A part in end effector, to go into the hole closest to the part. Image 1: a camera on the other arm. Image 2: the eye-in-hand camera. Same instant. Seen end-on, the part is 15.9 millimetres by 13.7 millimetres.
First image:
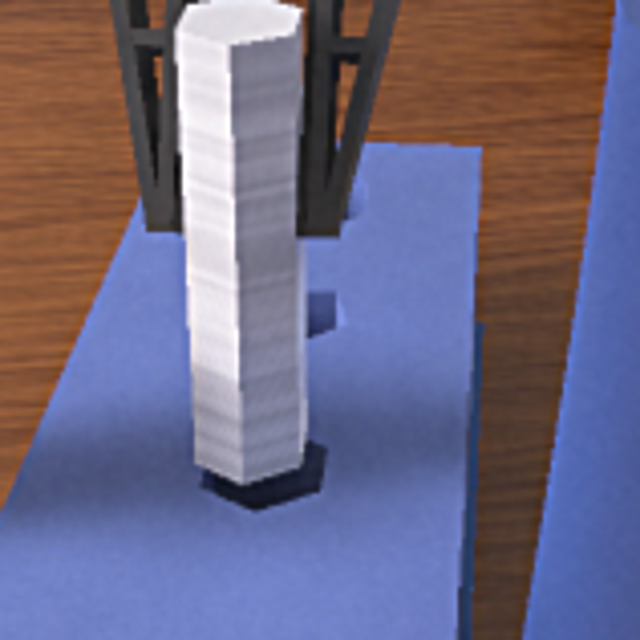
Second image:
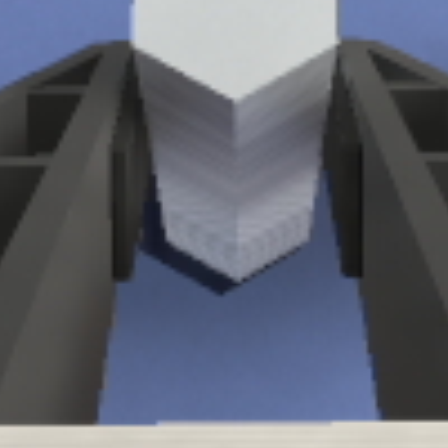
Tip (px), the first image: [252, 446]
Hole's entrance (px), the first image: [265, 467]
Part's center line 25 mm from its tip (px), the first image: [247, 284]
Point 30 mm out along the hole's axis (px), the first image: [260, 273]
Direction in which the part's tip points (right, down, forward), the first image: [-0.04, 0.92, 0.40]
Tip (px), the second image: [237, 200]
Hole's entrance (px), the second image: [220, 203]
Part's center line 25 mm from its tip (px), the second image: [236, 132]
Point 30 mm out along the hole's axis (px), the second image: [216, 121]
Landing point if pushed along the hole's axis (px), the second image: [237, 208]
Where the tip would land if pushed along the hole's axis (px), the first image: [252, 464]
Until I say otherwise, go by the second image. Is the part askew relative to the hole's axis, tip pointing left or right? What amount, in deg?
0.0°
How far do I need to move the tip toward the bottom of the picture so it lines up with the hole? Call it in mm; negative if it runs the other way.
-0.4
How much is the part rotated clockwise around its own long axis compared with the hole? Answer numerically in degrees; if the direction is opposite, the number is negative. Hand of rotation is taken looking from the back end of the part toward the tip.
0.0
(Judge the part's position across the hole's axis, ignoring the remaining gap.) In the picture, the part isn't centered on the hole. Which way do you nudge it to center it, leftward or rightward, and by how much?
Leftward, 1.7 mm
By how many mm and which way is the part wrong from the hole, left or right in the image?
1.7 mm right
